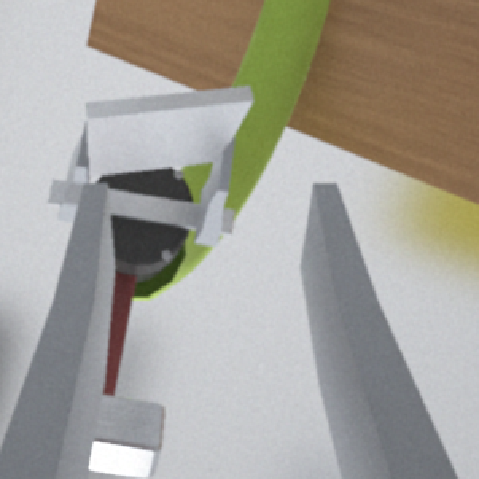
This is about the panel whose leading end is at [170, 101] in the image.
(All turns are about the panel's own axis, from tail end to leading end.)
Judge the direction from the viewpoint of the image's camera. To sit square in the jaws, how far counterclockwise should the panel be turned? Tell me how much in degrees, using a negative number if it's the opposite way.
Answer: -17.1

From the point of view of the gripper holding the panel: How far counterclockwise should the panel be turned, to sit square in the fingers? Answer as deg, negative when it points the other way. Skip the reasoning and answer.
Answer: 17.1
